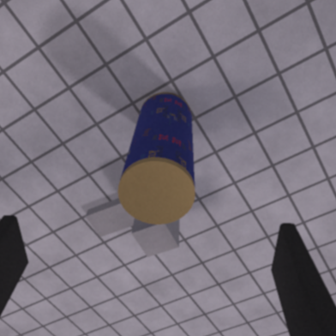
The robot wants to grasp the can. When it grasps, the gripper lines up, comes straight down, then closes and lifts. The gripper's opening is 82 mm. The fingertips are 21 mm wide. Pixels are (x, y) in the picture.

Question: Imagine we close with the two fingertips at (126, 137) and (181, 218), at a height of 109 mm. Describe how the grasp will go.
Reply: It's held firmly, and lifts cleanly.
